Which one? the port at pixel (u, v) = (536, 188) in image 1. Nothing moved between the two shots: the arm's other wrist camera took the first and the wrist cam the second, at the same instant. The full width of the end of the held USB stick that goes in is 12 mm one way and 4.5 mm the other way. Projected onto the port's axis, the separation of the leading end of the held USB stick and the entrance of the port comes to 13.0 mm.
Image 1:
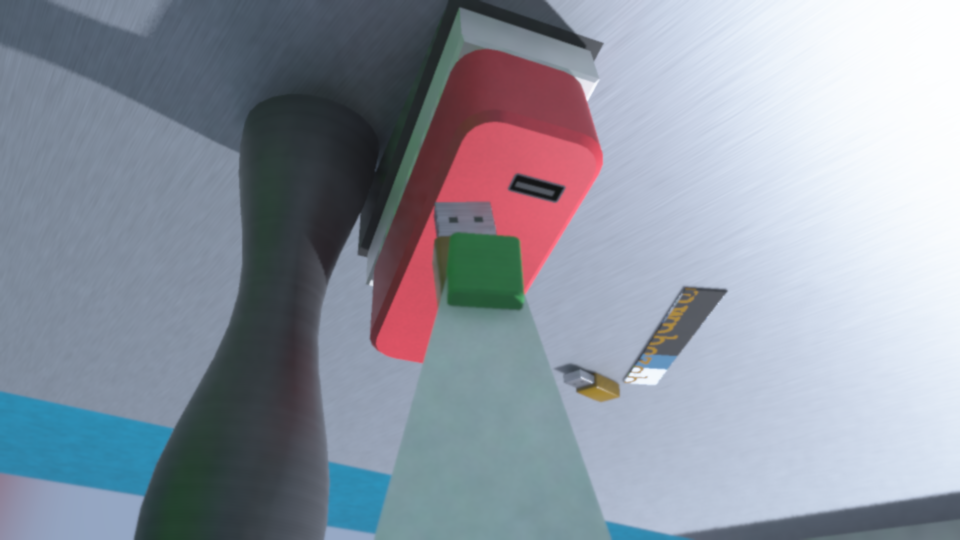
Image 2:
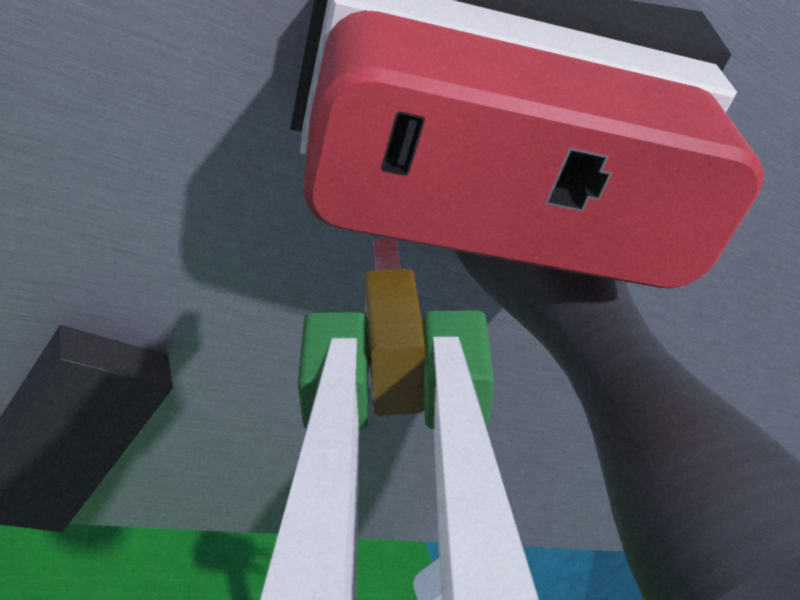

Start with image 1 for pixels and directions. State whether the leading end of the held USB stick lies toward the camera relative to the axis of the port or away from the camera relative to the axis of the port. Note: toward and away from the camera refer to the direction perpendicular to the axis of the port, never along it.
Toward

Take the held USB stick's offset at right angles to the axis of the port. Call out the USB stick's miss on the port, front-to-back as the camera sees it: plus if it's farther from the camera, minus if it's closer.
-7.9 mm

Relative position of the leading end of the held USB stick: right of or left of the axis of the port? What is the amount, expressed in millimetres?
Left, 17.2 mm

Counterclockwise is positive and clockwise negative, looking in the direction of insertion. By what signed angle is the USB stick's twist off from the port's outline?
+14.8°

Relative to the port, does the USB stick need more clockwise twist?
Yes.

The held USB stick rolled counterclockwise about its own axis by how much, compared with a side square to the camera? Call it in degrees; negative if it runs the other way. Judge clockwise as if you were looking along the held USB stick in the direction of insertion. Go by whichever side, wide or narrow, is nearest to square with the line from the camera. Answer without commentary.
-12.2

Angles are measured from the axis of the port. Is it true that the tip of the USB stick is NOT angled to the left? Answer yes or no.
no

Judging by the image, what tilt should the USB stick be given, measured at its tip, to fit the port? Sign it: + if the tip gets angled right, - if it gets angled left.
4.1°
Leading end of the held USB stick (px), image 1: (461, 208)
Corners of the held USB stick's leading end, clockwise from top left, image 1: (434, 201), (490, 200), (488, 215), (433, 216)
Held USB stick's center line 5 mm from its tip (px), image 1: (464, 225)
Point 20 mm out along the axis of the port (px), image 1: (547, 247)
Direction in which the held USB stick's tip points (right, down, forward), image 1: [-0.14, -0.73, 0.67]
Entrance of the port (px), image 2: (402, 144)
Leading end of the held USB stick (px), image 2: (385, 265)
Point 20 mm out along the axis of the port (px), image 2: (407, 204)
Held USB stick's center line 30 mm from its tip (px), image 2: (397, 367)
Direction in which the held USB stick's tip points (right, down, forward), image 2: [-0.08, -0.58, 0.81]
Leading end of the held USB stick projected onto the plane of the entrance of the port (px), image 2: (383, 225)
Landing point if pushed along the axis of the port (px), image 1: (459, 171)
